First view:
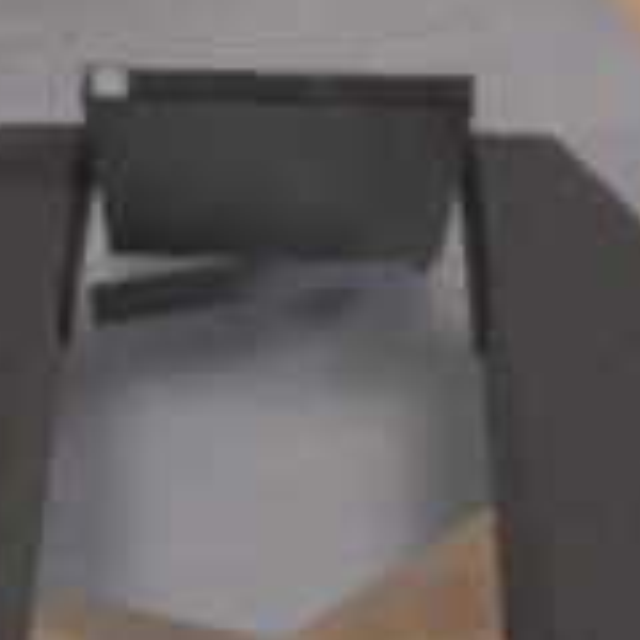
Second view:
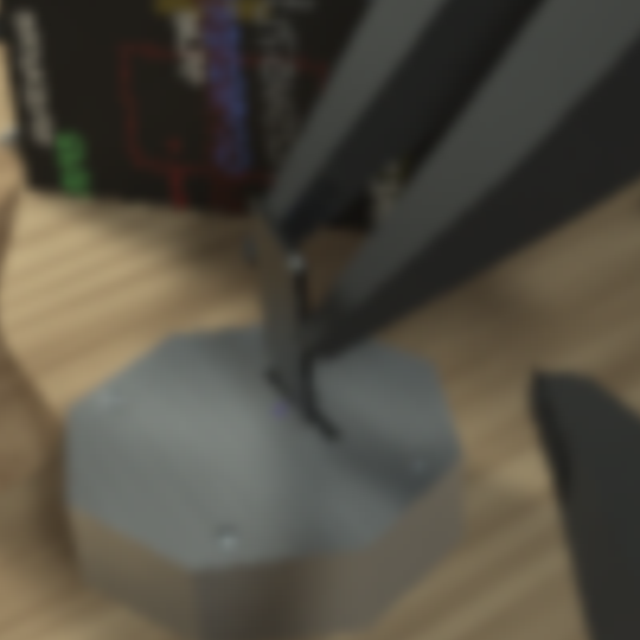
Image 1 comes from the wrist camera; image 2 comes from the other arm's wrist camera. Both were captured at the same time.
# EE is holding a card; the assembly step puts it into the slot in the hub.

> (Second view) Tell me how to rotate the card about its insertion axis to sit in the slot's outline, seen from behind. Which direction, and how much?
Counterclockwise, 11 degrees
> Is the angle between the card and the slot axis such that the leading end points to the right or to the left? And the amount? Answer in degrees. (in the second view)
0 degrees
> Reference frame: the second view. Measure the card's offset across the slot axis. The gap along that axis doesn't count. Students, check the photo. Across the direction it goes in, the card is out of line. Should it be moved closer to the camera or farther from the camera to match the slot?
Closer
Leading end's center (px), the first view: (276, 246)
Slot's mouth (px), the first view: (259, 278)
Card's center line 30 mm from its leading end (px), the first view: (279, 97)
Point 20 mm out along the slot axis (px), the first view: (260, 189)
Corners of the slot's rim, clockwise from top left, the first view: (86, 284), (423, 230), (431, 271), (92, 326)
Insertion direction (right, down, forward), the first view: [-0.06, 0.34, 0.94]
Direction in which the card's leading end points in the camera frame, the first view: [-0.06, 0.34, 0.94]
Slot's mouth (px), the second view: (301, 403)
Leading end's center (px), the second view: (290, 387)
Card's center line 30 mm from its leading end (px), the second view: (278, 242)
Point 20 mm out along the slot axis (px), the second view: (294, 309)
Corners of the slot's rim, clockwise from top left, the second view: (260, 372), (275, 366), (344, 436), (328, 442)
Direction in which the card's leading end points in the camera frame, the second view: [0.05, 0.81, 0.59]
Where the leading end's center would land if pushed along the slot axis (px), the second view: (291, 401)
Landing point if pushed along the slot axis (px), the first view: (275, 259)
